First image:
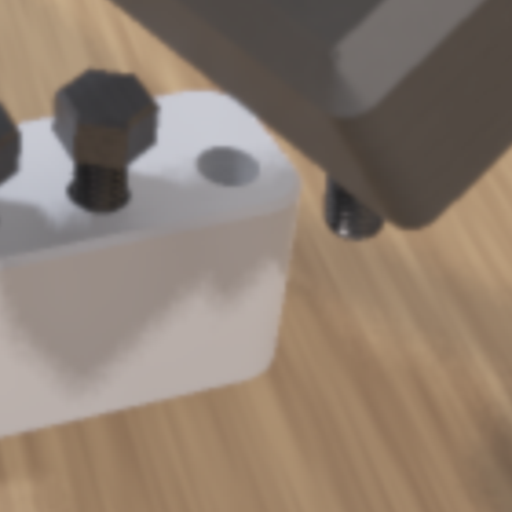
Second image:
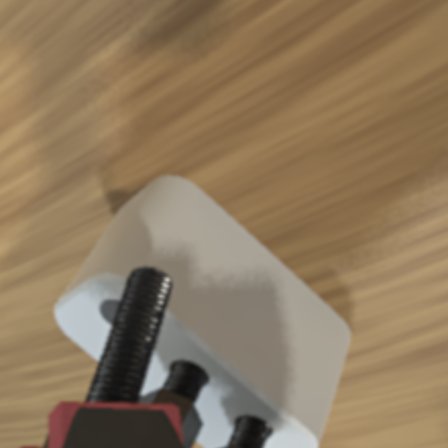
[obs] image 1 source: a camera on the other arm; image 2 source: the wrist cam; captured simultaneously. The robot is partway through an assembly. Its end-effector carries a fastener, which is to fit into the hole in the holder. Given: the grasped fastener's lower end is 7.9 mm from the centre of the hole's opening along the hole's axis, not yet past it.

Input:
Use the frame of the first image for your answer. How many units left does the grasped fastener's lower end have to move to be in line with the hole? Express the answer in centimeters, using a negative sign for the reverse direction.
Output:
+1.76
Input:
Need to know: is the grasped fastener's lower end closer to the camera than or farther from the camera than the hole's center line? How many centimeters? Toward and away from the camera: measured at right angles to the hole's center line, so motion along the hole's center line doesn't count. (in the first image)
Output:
Closer, 1.63 cm
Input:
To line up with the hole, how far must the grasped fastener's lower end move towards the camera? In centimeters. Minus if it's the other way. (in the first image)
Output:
-1.63
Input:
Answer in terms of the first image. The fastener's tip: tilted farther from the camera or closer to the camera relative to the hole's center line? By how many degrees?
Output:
Farther, 9 deg
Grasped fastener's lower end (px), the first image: (354, 219)
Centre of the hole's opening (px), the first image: (227, 166)
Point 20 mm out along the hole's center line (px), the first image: (243, 52)
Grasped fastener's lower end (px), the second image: (150, 280)
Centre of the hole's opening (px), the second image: (119, 315)
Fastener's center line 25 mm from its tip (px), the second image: (111, 402)
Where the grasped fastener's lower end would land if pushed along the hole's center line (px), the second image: (167, 250)
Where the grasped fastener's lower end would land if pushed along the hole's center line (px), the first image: (345, 264)
